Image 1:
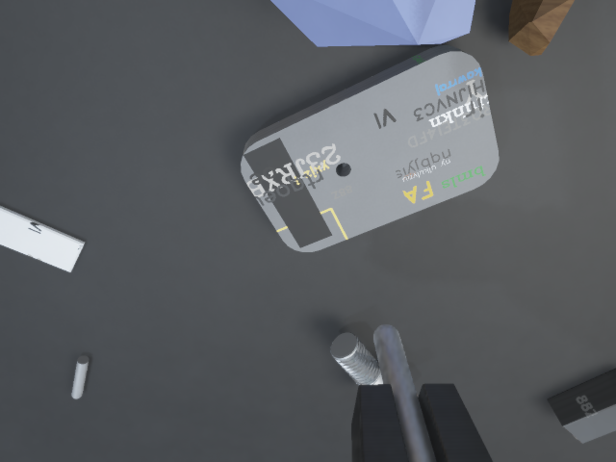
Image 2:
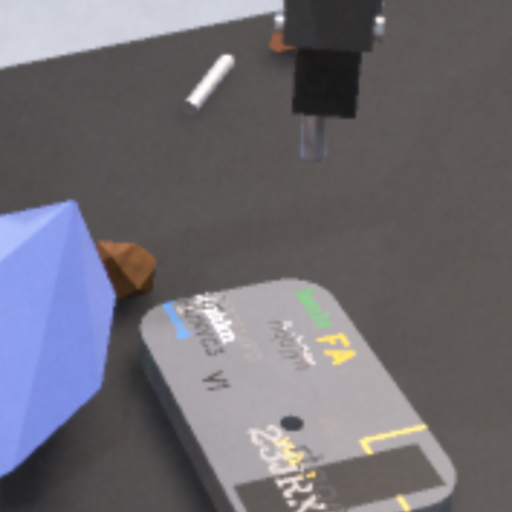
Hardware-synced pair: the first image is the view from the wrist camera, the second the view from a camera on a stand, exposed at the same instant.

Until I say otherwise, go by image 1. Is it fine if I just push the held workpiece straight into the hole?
Yes. It's lined up and straight, so guide it straight in.
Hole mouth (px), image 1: (343, 169)
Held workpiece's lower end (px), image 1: (384, 327)
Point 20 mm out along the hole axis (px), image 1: (350, 196)
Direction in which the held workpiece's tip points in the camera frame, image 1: [-0.04, -0.57, 0.82]
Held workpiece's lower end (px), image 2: (311, 161)
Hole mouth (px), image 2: (291, 423)
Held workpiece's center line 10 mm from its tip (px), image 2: (314, 122)
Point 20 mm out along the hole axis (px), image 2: (296, 360)
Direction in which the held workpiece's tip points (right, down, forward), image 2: [0.02, 0.84, 0.54]
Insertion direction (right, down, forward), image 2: [0.02, 0.84, 0.54]
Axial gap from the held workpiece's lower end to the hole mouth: 76.0 mm
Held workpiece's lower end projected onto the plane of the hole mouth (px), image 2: (291, 423)
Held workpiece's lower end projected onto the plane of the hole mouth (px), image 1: (343, 169)
